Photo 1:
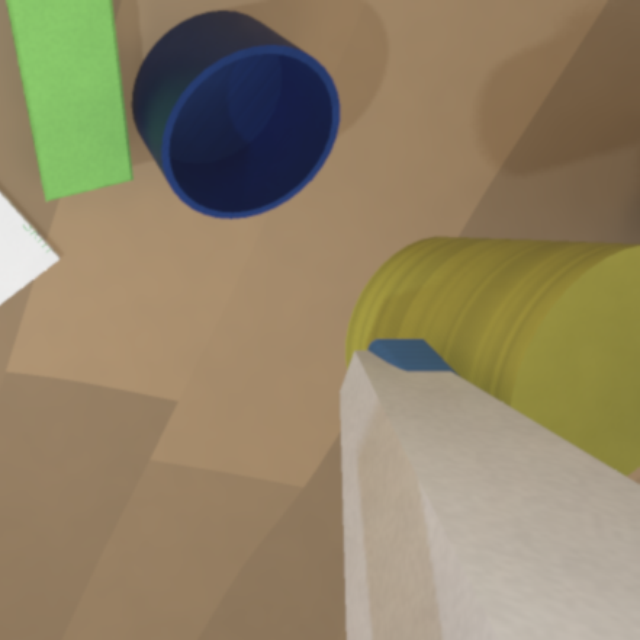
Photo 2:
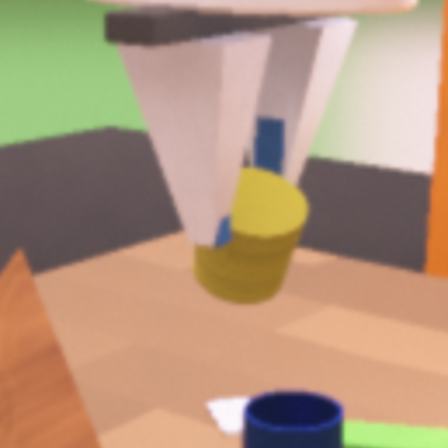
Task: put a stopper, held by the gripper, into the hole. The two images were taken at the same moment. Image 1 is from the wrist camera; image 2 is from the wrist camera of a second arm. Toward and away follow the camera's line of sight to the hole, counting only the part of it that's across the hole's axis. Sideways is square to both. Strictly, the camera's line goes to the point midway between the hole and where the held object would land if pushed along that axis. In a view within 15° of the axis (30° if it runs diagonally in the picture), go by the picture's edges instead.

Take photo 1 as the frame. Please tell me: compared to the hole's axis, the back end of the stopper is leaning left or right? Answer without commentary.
Right
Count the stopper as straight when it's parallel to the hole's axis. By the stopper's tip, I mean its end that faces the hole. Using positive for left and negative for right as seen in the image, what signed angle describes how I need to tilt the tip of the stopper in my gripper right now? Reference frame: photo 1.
-25.3°
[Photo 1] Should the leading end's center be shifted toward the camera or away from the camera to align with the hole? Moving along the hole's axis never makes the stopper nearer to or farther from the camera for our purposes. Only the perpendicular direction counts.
Toward
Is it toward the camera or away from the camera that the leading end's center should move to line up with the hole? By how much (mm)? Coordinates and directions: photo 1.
16.8 mm toward
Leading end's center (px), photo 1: (420, 328)
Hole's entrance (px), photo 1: (249, 138)
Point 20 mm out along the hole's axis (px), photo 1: (292, 184)
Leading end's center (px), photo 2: (238, 273)
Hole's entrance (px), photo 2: (293, 409)
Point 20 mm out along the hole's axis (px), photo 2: (294, 342)
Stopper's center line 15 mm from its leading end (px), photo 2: (247, 228)
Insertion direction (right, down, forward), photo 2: [-0.01, 0.93, 0.38]
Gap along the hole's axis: 41.4 mm
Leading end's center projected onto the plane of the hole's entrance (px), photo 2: (237, 418)
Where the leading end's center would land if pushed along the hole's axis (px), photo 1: (304, 202)
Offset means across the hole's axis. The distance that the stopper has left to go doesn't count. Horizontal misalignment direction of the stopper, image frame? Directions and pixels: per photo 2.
left
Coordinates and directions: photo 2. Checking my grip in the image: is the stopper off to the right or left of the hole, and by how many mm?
Left, 15.5 mm
